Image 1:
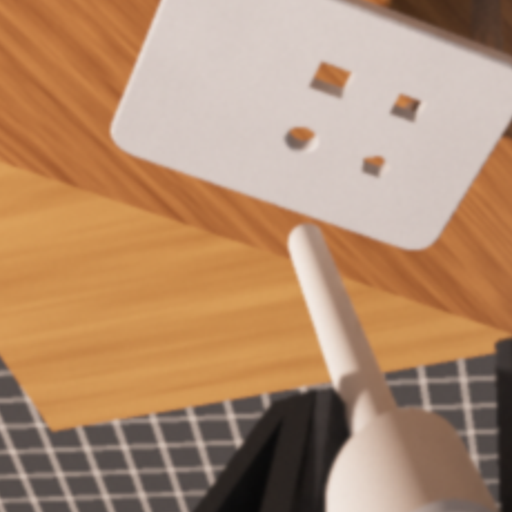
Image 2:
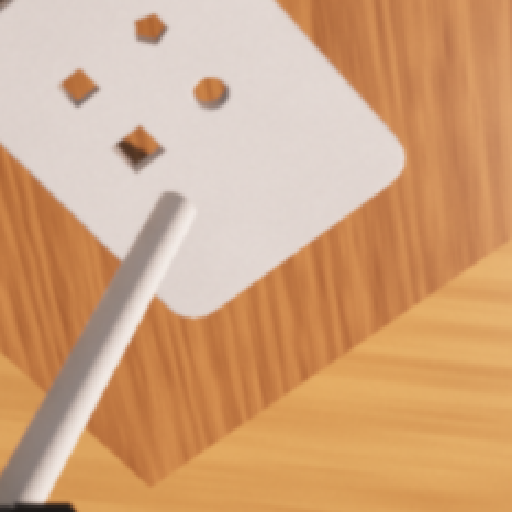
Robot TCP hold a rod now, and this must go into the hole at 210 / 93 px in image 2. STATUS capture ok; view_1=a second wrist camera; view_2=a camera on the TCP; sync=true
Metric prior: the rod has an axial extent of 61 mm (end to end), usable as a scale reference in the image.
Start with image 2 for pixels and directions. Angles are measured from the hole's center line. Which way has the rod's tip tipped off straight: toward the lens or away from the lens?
Toward the lens, by 14°.
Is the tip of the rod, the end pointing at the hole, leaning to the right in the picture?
Yes
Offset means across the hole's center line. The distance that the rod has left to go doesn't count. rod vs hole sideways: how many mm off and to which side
6.4 mm, left
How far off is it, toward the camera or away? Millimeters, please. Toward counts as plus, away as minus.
-1.2 mm
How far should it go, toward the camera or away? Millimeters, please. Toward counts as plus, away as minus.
+1.2 mm
